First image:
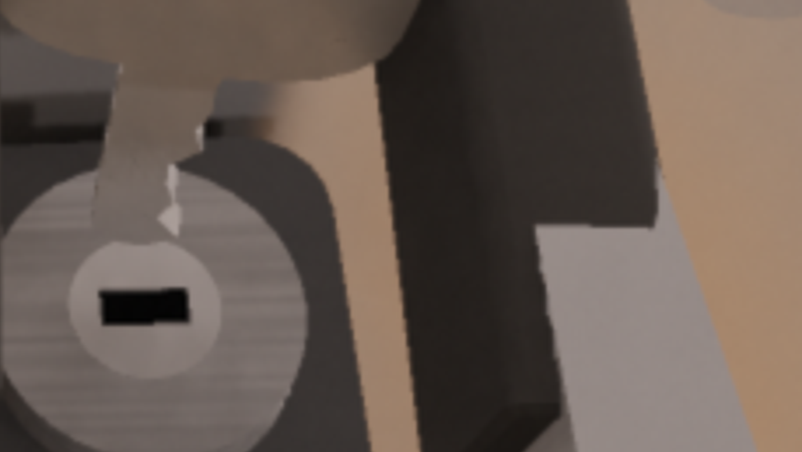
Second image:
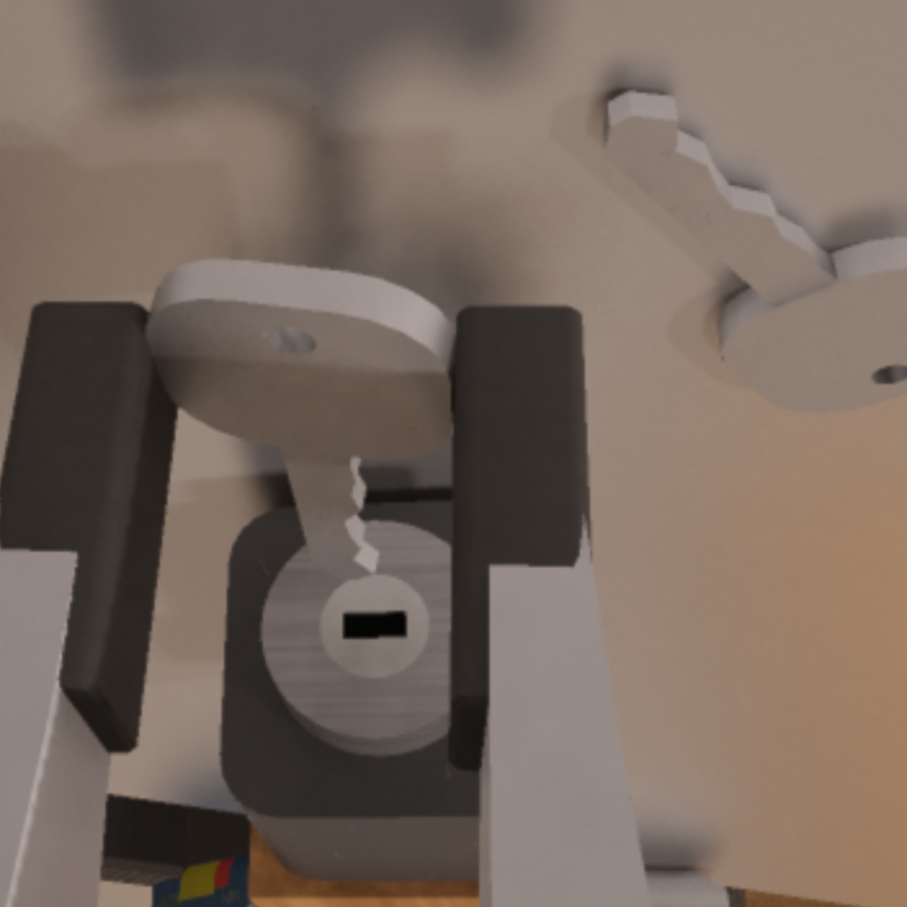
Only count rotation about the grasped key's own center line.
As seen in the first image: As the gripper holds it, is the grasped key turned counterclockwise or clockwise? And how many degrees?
Clockwise, 8°

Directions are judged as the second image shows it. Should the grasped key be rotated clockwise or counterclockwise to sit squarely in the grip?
Counterclockwise
